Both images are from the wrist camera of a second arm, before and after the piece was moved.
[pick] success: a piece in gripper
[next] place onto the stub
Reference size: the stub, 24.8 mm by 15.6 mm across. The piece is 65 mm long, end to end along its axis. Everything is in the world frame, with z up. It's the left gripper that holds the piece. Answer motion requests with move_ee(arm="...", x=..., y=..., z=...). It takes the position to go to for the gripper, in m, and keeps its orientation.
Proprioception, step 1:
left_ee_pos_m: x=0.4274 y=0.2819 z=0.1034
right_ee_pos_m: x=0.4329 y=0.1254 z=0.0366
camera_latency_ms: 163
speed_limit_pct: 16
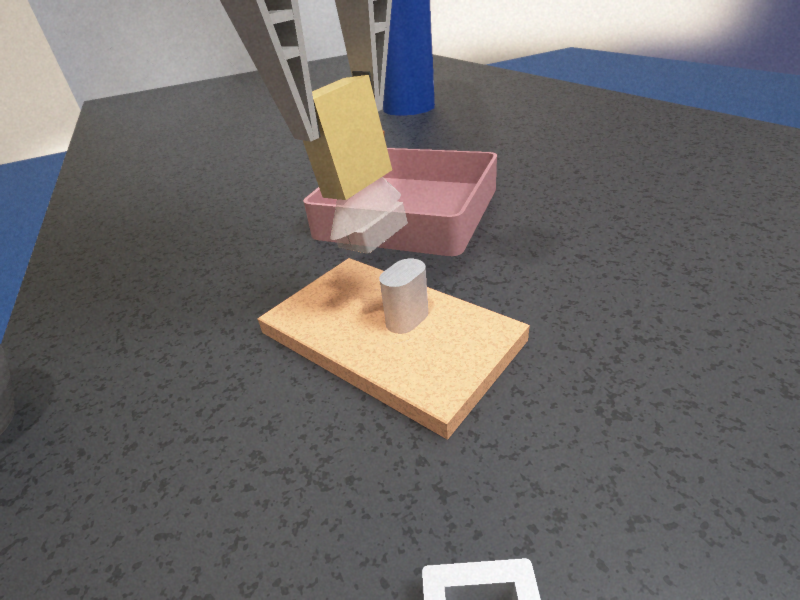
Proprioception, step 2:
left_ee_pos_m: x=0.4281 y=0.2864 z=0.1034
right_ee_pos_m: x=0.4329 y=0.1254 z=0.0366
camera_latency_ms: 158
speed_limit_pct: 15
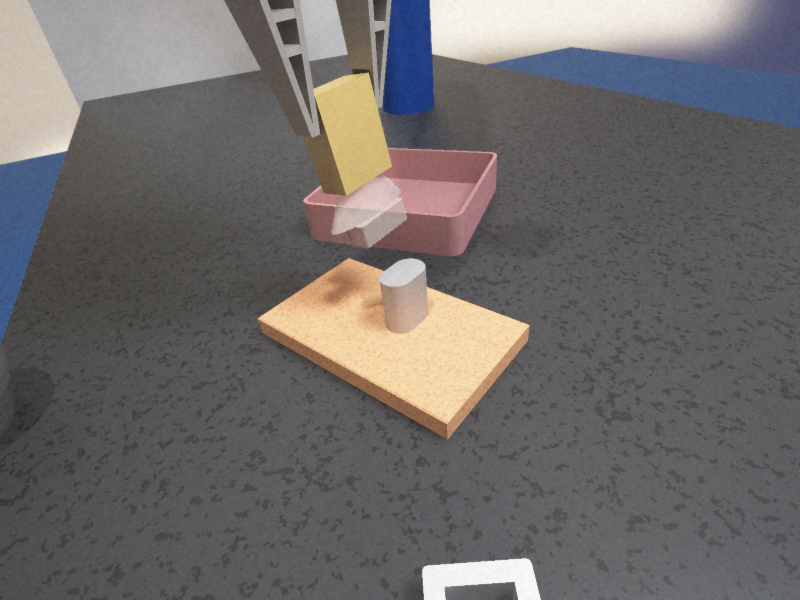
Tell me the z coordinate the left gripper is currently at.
0.1034
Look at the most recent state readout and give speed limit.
15%
